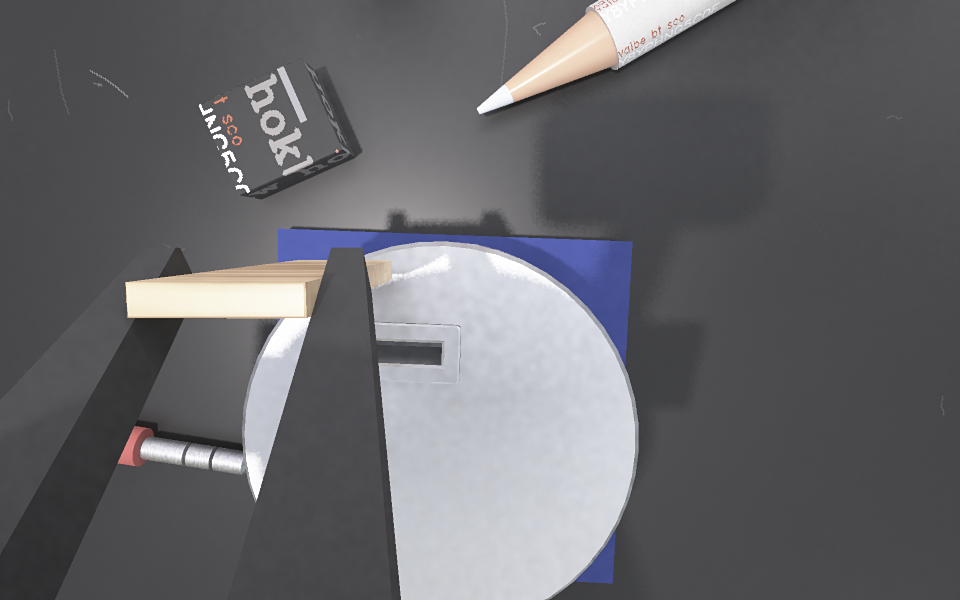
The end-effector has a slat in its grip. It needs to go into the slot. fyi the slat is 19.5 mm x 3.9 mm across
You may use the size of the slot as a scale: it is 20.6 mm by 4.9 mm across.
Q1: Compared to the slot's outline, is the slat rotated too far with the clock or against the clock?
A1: against

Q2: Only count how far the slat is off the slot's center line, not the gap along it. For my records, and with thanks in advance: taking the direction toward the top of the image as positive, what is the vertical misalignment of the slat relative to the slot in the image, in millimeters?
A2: +18.4 mm

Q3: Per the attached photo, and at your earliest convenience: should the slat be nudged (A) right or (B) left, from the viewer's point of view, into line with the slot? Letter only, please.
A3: A

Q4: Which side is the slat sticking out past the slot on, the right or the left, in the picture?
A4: left
